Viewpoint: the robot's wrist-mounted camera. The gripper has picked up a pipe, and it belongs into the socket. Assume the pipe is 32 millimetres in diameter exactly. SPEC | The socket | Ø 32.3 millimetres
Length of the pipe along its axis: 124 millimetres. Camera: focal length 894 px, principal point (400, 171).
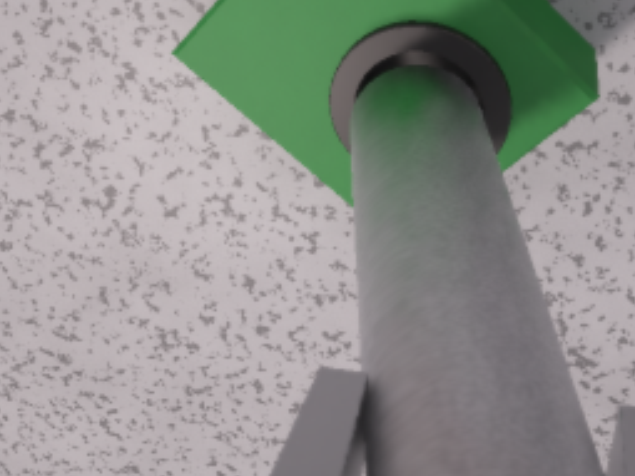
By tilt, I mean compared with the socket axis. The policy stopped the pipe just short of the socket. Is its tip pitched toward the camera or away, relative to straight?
Its tip is pitched away from the camera.

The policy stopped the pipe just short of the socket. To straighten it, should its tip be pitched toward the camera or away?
Its tip should be pitched toward the camera.

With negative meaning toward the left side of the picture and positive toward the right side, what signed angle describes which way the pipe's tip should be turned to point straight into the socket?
+11.9°

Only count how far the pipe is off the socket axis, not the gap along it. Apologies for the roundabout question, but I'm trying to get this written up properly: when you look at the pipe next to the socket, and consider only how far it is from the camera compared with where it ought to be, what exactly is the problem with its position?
It's too far from the camera

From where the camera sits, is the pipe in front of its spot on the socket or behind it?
behind
